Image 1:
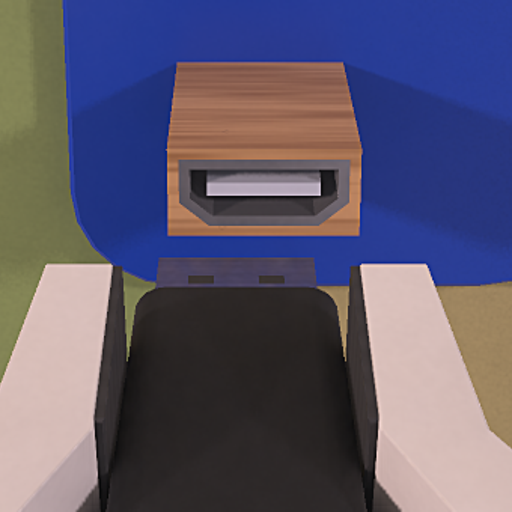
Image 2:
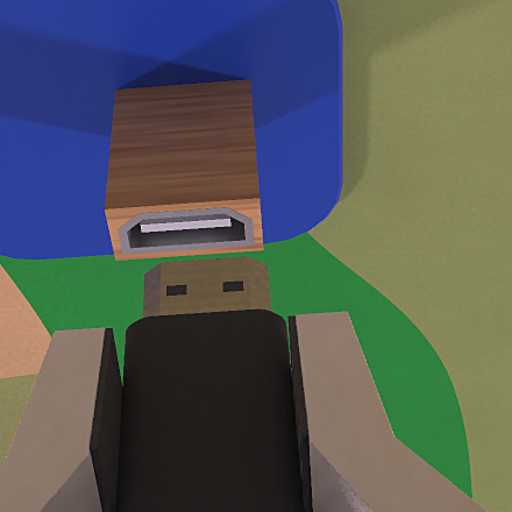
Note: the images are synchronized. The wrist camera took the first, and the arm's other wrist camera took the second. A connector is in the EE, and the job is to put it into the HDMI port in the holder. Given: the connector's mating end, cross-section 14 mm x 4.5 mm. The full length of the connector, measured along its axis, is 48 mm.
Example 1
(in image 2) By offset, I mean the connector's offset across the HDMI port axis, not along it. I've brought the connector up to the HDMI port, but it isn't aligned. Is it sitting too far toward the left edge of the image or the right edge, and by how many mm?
The right edge, 2.4 mm
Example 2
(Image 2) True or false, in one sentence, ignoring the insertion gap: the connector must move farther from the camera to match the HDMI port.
True, it must move farther from the camera.
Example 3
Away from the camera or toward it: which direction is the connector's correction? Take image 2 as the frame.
Away from the camera.
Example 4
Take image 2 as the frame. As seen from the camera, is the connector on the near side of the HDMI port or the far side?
near
